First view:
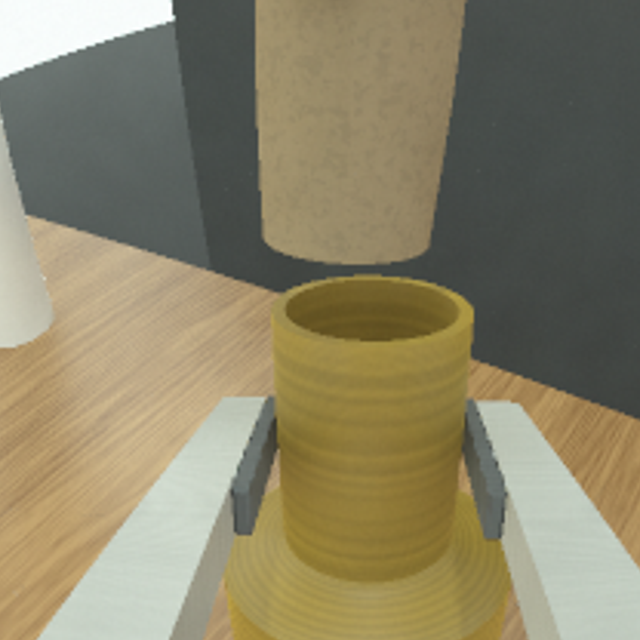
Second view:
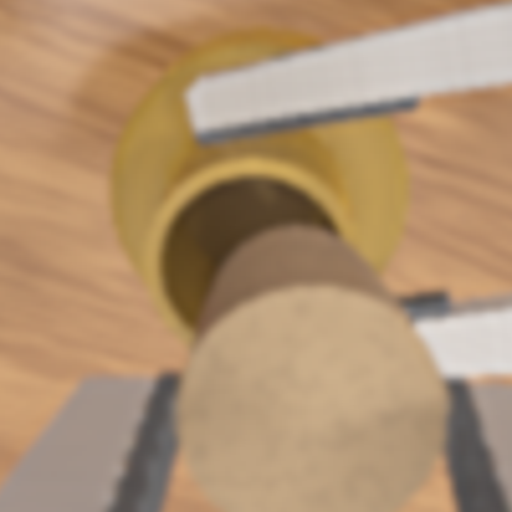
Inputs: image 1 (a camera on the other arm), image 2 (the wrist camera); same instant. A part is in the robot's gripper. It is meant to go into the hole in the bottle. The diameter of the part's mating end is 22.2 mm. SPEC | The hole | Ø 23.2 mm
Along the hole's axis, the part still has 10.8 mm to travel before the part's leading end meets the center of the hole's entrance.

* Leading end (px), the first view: (346, 237)
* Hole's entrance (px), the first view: (372, 306)
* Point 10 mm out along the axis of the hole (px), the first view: (373, 233)
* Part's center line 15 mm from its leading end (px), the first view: (353, 114)
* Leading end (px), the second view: (296, 311)
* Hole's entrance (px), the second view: (252, 266)
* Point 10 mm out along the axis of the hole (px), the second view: (250, 290)
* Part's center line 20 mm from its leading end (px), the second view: (304, 364)
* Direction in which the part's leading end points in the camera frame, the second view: [-0.05, -0.34, 0.94]
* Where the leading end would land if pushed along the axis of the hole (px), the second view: (295, 284)
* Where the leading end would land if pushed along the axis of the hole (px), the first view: (346, 319)
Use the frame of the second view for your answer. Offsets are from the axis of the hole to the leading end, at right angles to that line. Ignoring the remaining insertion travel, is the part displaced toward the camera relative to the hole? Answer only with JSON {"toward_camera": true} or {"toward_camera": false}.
{"toward_camera": false}
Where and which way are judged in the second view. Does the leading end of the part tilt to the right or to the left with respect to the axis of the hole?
Left
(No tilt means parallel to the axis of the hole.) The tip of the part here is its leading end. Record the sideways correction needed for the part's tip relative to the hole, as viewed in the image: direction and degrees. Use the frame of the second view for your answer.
Right, 2°
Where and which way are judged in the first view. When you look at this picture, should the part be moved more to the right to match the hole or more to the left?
right
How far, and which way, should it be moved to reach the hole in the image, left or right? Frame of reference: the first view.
3.4 mm right
